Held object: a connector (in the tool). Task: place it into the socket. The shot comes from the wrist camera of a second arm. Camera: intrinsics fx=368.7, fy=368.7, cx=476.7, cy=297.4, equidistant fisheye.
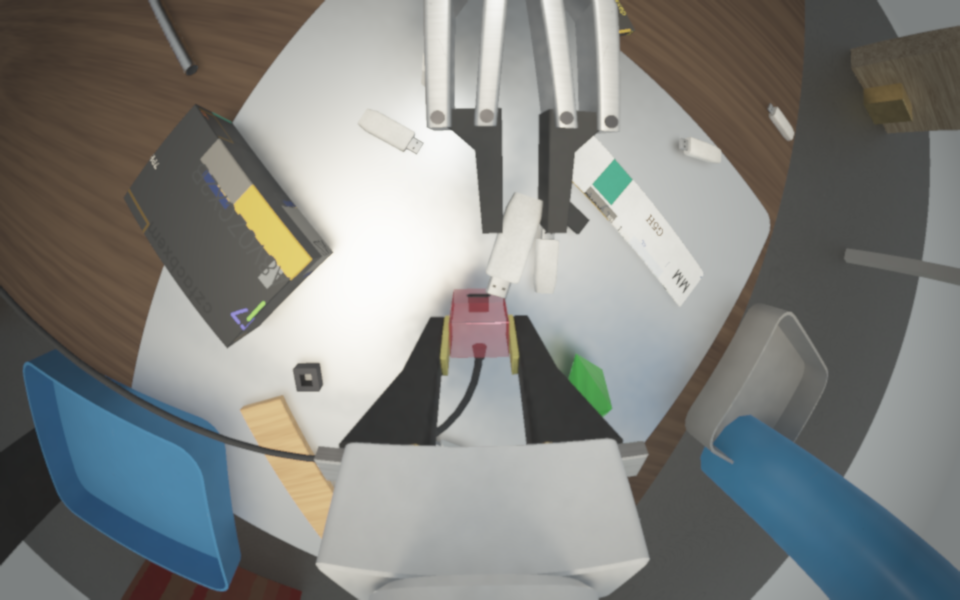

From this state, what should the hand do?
Swing the connector's back end 18 degrees to the left and 9 degrees toward the viewer, pivoting on its tip. Shift the connector 6.7 mm to the left and 11.8 mm away from the viewer. Then slide it straight in.
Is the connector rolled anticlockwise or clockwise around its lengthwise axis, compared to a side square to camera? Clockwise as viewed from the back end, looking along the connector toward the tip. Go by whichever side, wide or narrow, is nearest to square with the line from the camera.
anticlockwise
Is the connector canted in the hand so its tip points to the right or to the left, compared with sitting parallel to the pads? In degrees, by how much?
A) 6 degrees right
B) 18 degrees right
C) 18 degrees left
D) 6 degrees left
C
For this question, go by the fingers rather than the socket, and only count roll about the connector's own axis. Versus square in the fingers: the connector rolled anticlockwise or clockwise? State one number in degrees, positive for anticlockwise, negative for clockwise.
1
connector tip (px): (495, 295)
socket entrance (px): (478, 295)
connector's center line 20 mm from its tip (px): (512, 244)
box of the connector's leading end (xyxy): [485, 291, 506, 298]
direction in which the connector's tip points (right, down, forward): [-0.30, 0.92, 0.23]
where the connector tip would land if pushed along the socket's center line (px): (495, 307)
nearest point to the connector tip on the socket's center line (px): (478, 284)
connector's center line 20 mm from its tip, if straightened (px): (495, 242)
